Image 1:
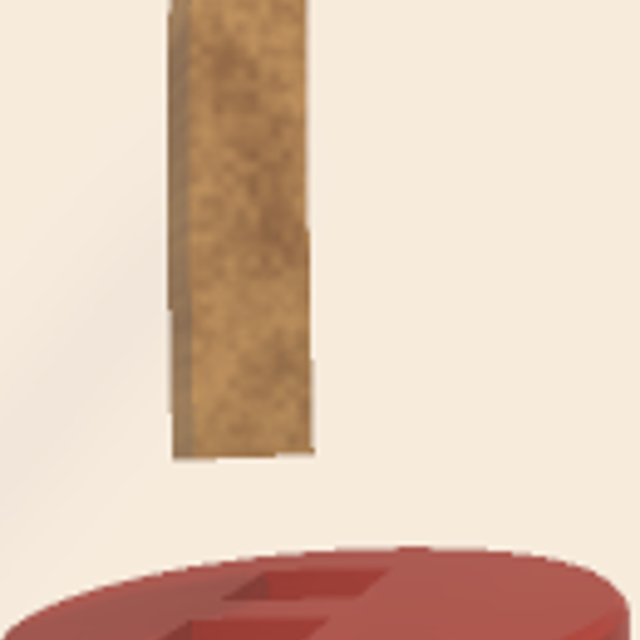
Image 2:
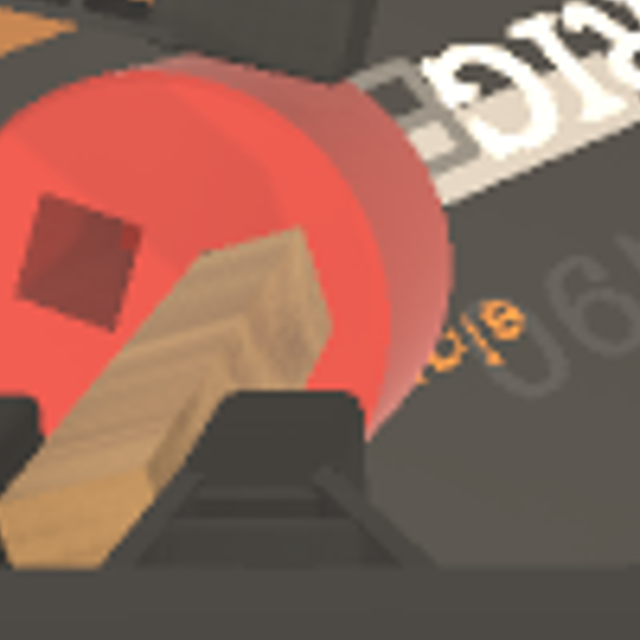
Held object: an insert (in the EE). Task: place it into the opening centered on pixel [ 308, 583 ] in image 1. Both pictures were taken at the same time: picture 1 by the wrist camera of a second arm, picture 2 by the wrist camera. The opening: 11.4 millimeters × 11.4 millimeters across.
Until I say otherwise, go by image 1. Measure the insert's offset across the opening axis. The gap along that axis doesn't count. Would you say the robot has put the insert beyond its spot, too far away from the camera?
Yes
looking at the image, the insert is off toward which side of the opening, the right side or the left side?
the left side
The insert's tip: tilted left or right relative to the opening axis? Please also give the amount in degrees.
3° left
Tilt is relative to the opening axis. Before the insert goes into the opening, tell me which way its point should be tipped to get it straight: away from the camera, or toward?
Away
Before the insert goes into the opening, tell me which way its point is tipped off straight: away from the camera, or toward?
Toward
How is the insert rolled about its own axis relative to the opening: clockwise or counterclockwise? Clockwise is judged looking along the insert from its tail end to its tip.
Counterclockwise
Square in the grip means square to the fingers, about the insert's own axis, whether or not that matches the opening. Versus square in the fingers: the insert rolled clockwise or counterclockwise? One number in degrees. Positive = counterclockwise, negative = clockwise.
15
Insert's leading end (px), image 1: (241, 457)
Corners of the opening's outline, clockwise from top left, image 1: (219, 600), (266, 570), (393, 567), (355, 598)
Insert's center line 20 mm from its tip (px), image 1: (236, 219)
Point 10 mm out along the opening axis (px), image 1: (298, 462)
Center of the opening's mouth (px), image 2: (239, 320)
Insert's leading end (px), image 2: (266, 290)
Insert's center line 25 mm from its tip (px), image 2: (224, 357)
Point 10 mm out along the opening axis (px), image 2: (210, 340)
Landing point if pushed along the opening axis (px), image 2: (293, 272)
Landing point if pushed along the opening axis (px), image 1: (251, 575)
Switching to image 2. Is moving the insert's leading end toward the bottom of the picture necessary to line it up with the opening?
Yes
